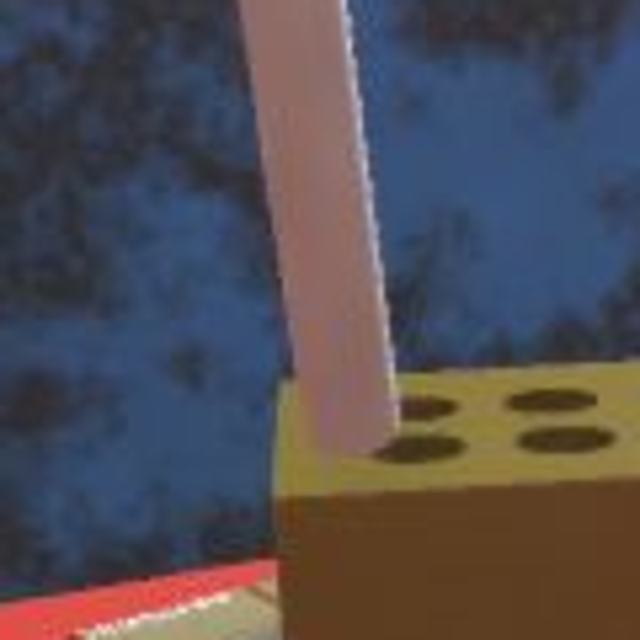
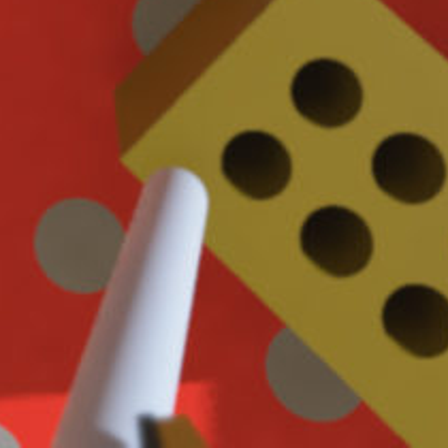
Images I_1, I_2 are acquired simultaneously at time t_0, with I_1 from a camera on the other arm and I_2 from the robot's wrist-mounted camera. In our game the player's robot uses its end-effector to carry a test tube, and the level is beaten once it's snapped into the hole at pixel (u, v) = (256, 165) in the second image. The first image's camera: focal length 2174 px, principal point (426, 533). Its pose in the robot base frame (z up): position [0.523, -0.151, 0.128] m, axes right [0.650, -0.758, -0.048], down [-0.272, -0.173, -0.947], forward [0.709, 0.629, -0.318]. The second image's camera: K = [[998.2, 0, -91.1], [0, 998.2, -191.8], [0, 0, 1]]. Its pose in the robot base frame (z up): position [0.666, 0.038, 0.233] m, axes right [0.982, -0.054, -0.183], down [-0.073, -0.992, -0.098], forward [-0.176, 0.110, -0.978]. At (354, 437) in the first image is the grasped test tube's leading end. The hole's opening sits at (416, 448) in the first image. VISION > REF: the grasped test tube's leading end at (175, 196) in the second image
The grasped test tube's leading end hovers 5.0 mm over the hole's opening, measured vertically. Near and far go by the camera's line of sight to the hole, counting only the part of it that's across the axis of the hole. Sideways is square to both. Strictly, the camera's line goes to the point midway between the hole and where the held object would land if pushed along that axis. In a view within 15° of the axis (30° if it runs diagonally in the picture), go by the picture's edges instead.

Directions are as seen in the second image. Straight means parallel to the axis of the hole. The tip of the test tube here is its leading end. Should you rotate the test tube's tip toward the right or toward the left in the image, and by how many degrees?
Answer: Toward the left, 10°

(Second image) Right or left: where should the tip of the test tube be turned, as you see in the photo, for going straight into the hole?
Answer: left

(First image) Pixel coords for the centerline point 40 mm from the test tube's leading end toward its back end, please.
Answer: (298, 43)

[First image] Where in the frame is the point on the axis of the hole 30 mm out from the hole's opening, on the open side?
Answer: (401, 164)

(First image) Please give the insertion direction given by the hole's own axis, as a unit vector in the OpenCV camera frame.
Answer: [0.05, 0.95, 0.32]

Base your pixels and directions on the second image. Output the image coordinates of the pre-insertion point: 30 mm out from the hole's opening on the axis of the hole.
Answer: (293, 223)

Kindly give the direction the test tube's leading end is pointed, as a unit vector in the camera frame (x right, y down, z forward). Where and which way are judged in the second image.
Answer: [0.34, 0.03, 0.94]

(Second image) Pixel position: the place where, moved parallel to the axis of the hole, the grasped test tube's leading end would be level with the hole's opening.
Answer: (172, 187)

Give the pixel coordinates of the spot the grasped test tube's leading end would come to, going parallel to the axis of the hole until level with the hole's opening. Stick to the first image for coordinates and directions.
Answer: (357, 484)
